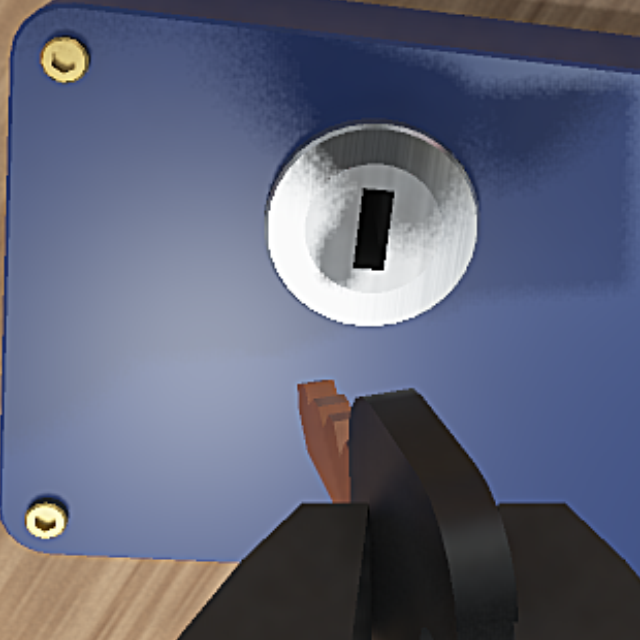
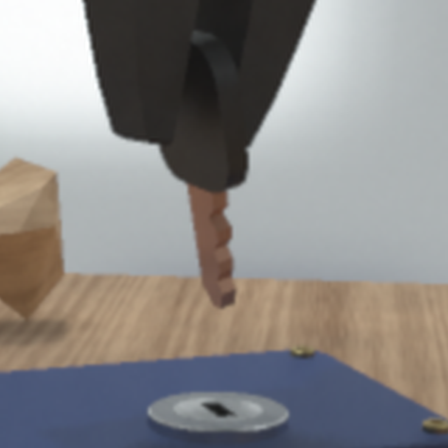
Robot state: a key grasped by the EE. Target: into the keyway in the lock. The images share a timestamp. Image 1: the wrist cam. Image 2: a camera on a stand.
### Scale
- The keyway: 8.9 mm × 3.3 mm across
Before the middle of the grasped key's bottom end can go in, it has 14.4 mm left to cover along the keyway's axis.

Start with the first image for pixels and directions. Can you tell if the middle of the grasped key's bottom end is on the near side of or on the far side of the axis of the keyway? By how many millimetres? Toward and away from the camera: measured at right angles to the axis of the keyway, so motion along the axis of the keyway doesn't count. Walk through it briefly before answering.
The first image: tip at (312, 394), keyway at (373, 229)
The second image: tip at (224, 304), keyway at (218, 409)
Let g be the gap along the axis, d the offset away from the first image's camera, and s the offset to the right in the first image
s ≈ -7.3 mm
In the first image it looks 14.3 mm out along the axis: 0.35 g + 0.93 d + 0.09 s = 14.3
In the second image it looks 17.3 mm out along the axis: 0.96 g + 0.23 d - 0.15 s = 17.3
Solving: g = 14.3 mm, d = 10.7 mm
So: 10.7 mm to the far side
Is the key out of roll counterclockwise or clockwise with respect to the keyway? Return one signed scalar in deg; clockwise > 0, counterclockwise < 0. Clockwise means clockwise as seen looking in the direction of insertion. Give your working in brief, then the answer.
Across its tip, its midline runs from (298, 396) to (326, 391)
Matched to the keyway, that would run from (298, 394) to (326, 393)
So it's rolled about 8° counterclockwise
So: -8
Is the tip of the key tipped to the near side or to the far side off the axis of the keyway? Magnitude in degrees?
3° to the far side
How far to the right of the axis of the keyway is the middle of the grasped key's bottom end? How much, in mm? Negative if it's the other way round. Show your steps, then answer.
Tip at (312, 394), keyway at (373, 229)
Gap along the axis ≈ 14.4 mm
Pushed straight in, it lands at (311, 328)
Its miss has a component of 69.8 px left
Scale that way ≈ 9.51 px/mm
Offset = 69.8 / 9.51 = 7.3 mm
So: -7.3
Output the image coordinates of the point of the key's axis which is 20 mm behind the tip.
(372, 499)
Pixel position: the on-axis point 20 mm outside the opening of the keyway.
(387, 308)
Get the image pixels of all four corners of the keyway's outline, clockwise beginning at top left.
(362, 187), (394, 191), (384, 270), (352, 268)
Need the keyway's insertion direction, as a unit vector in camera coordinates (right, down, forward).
[-0.11, -0.31, 0.95]
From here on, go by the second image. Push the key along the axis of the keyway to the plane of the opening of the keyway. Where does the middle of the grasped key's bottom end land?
(221, 389)
